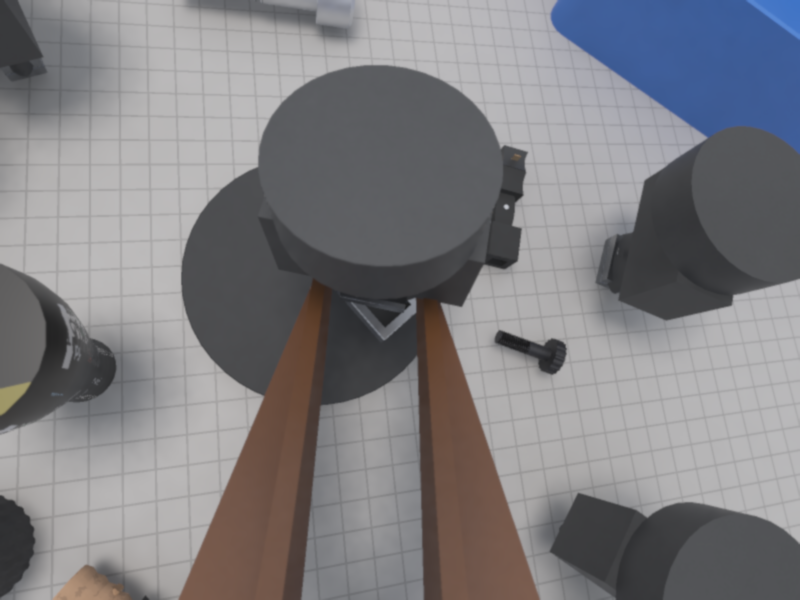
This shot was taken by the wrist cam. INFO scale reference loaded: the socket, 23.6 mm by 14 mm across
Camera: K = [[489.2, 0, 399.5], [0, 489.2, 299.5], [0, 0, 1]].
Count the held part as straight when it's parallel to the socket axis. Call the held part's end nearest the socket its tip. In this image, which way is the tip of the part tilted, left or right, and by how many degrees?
Right, 9 degrees
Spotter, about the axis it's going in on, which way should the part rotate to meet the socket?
Clockwise
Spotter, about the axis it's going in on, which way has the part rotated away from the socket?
Counterclockwise
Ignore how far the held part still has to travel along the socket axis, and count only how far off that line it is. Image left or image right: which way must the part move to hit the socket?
Image right
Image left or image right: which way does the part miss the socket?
Image left
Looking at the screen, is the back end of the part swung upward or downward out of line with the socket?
upward
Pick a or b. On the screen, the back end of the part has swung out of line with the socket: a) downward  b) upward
b
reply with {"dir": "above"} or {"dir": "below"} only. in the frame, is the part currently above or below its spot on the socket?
{"dir": "below"}
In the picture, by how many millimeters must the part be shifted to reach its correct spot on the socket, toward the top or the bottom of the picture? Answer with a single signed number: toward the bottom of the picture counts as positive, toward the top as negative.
-2.5 mm
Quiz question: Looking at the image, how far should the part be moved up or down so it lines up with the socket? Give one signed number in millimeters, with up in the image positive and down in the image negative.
+2.5 mm
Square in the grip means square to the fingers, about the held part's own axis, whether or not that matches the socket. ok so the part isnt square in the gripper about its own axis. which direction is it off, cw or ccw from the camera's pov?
cw
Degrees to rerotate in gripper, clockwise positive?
-10°
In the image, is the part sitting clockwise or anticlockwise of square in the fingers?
clockwise
